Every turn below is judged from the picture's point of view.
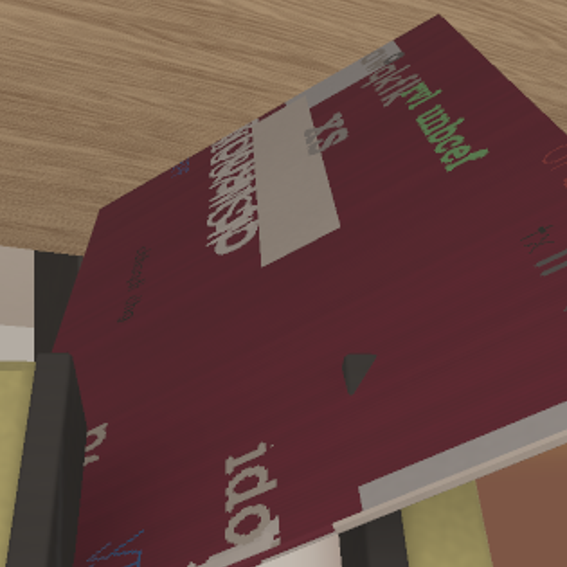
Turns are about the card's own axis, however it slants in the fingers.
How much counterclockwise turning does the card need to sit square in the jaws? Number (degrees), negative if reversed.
-30
